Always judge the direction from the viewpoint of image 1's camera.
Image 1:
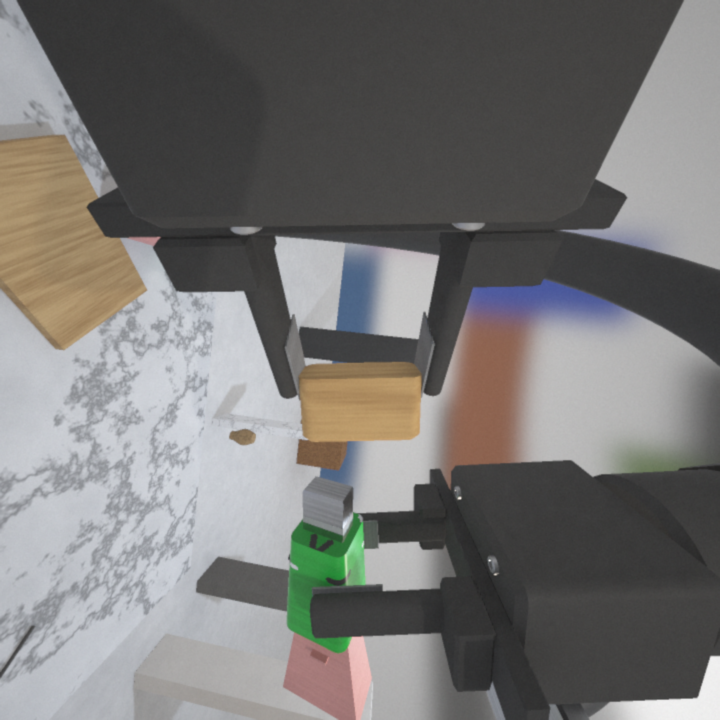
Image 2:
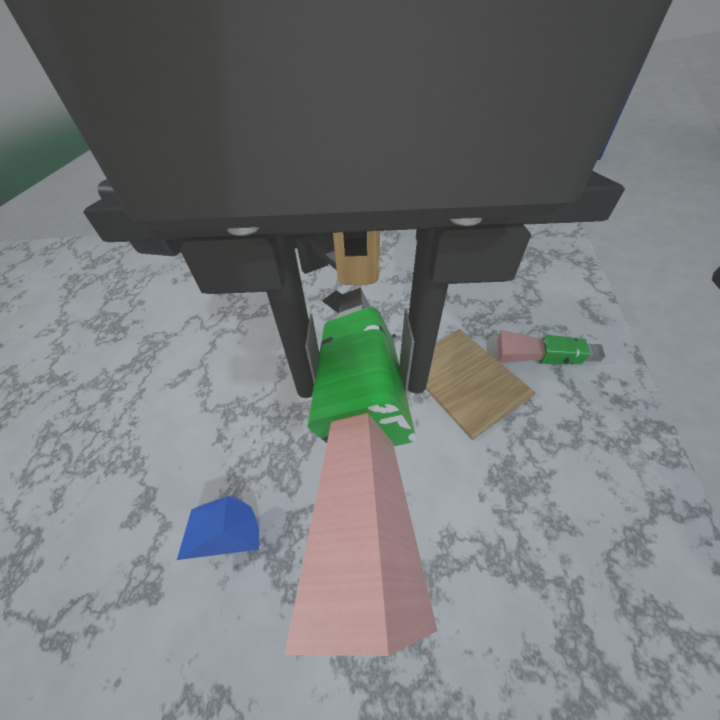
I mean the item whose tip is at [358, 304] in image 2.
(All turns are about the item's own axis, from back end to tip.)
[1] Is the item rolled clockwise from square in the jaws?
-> Yes
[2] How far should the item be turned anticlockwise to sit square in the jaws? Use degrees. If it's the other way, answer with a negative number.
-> 21
